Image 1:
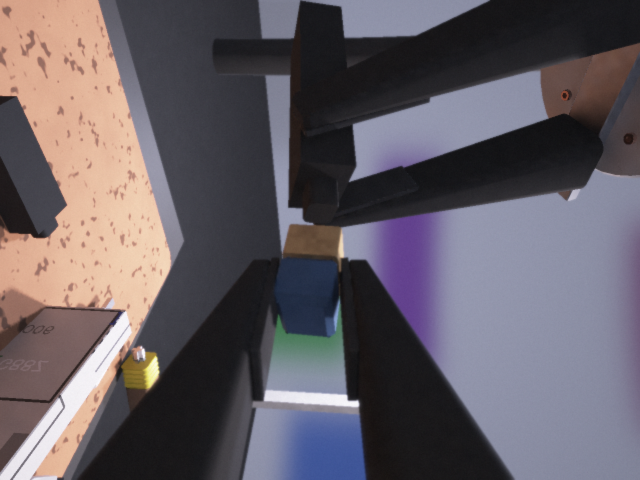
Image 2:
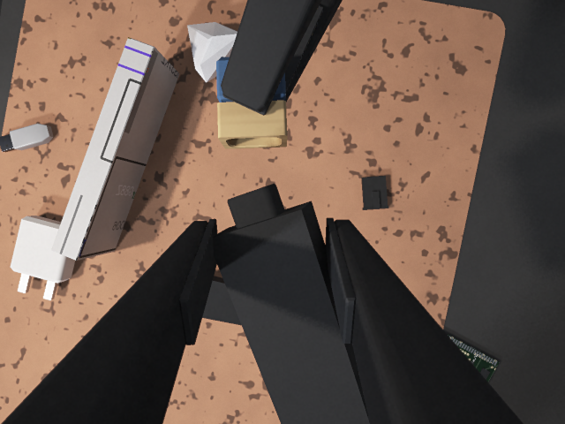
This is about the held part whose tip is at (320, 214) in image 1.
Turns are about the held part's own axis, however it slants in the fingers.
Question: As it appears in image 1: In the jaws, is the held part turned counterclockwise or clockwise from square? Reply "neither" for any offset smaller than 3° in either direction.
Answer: Clockwise
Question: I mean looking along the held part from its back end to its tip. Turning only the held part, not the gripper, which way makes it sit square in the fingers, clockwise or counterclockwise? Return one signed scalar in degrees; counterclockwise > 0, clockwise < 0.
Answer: -15
